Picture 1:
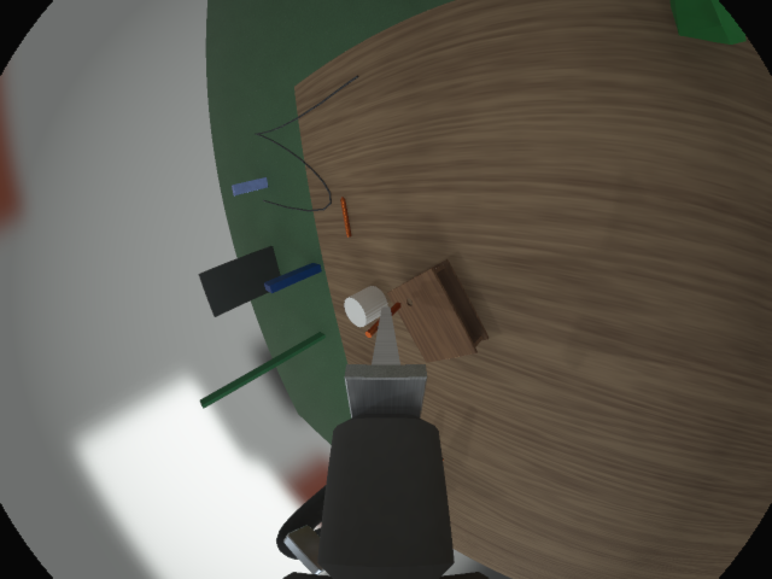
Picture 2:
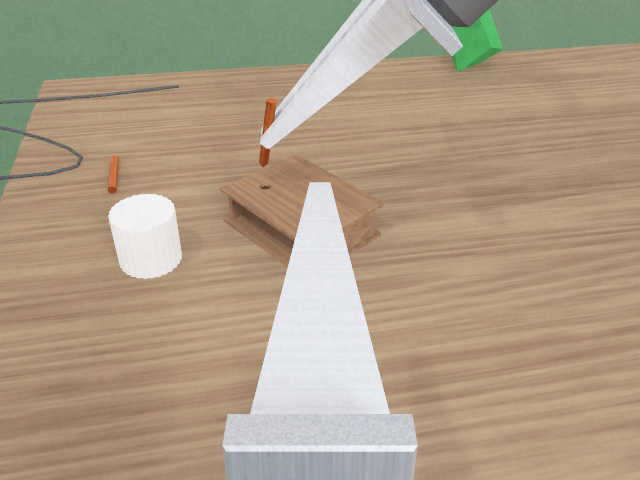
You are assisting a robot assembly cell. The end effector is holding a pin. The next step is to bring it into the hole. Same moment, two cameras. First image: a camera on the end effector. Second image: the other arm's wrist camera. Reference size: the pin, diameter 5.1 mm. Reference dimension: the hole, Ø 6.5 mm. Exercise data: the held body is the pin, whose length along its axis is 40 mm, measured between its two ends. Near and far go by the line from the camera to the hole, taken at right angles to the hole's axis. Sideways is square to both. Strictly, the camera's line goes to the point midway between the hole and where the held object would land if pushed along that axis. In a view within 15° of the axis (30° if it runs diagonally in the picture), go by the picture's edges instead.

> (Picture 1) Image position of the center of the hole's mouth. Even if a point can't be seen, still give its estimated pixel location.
(409, 302)
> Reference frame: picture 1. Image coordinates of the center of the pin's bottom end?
(400, 303)
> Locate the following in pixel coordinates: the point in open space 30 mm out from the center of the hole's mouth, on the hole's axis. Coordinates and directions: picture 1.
(383, 319)
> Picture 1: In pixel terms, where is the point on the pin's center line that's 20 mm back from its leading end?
(385, 317)
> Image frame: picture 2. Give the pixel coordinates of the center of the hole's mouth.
(265, 186)
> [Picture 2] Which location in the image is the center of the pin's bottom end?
(263, 166)
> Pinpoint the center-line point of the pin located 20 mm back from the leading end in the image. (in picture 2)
(267, 135)
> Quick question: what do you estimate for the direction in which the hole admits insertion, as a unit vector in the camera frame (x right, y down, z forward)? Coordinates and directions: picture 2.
[-0.02, 0.79, 0.61]
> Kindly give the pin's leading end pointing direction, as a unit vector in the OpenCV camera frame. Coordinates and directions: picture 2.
[-0.17, 0.74, 0.66]
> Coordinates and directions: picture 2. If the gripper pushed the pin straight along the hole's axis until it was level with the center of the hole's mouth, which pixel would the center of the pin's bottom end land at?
(263, 182)
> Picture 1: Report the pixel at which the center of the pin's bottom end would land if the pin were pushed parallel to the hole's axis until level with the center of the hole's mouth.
(408, 297)
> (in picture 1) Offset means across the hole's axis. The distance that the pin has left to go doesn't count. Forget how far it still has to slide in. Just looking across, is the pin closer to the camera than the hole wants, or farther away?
closer
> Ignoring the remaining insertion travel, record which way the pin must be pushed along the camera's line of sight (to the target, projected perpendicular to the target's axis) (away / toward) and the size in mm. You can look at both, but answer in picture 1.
Away, 2 mm
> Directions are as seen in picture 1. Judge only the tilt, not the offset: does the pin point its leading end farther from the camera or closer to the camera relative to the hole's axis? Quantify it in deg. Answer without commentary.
3 degrees farther
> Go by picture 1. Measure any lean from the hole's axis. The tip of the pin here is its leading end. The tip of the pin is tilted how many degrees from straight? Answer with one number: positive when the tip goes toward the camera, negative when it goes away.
-3°
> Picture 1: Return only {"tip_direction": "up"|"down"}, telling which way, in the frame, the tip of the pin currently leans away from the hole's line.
{"tip_direction": "up"}
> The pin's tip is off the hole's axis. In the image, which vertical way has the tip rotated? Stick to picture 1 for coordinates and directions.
Up
